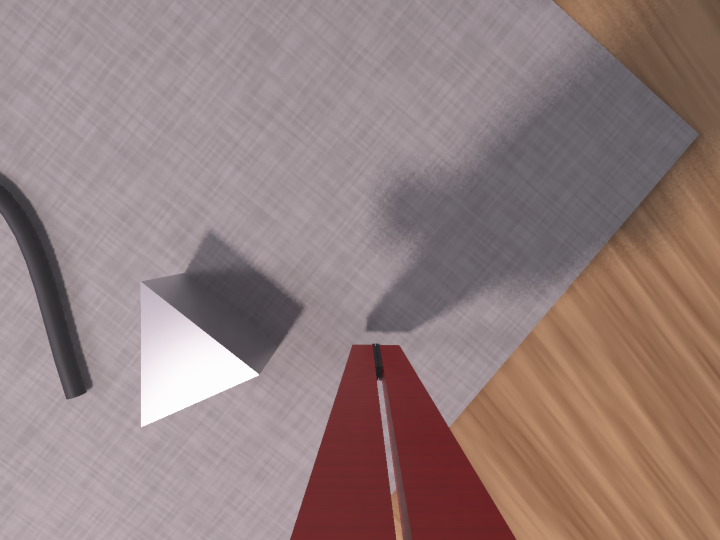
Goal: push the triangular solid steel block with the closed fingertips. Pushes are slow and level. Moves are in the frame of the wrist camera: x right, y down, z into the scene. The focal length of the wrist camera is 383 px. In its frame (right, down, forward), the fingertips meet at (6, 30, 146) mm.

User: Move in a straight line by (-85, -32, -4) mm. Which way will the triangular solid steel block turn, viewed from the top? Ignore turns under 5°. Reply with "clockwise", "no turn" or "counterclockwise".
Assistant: counterclockwise

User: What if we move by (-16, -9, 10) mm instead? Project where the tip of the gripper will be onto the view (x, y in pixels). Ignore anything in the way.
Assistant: (334, 321)

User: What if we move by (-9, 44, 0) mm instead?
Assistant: (352, 465)
